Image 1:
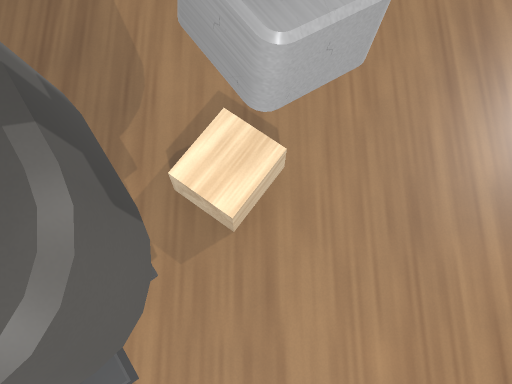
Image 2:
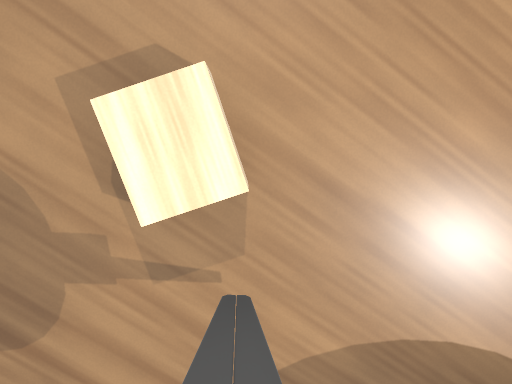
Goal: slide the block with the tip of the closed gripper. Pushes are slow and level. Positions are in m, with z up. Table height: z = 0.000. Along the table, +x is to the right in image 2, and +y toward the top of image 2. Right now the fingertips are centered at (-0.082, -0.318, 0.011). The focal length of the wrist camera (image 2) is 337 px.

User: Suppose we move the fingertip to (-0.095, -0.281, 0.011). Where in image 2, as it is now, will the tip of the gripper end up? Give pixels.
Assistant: (194, 192)

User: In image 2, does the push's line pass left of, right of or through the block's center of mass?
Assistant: Through it

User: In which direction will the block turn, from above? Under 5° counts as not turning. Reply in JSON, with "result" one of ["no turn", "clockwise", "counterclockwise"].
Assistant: {"result": "no turn"}

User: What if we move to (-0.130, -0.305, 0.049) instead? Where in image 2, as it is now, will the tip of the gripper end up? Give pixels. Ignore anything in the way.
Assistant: (17, 329)
